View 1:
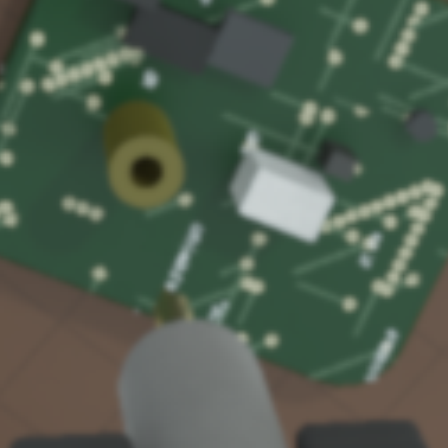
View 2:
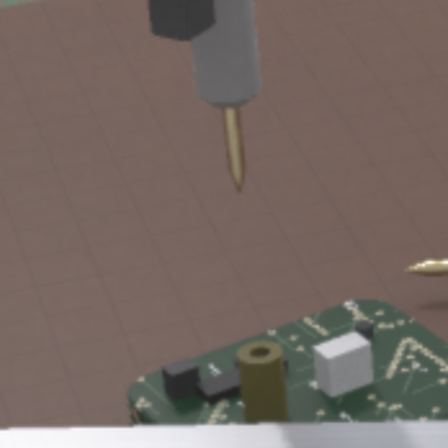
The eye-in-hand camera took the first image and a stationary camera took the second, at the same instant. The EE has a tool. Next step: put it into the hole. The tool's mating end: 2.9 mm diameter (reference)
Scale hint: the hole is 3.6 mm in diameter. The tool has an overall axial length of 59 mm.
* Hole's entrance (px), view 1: (146, 172)
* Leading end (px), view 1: (166, 288)
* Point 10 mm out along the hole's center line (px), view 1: (155, 205)
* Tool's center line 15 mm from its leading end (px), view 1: (184, 363)
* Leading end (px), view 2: (239, 193)
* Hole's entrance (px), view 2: (259, 352)
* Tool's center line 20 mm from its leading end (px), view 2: (228, 83)
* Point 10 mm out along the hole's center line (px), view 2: (254, 301)
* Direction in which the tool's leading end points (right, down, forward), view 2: [0.06, 0.90, 0.42]
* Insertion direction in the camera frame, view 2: [0.06, 0.90, 0.42]
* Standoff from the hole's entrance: 30.9 mm
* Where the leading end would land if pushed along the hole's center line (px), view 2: (256, 354)
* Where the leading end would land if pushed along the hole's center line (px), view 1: (137, 172)
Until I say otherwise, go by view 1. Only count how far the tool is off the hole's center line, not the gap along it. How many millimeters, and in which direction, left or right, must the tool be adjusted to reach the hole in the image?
0.8 mm, right
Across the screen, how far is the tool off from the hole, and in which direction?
0.8 mm to the left
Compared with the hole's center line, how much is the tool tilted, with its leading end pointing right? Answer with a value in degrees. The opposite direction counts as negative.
0
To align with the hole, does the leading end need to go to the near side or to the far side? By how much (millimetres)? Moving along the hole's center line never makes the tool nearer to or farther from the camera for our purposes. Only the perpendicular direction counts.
0.2 mm to the far side
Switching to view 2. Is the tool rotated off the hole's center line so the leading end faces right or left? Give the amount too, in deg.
0 degrees
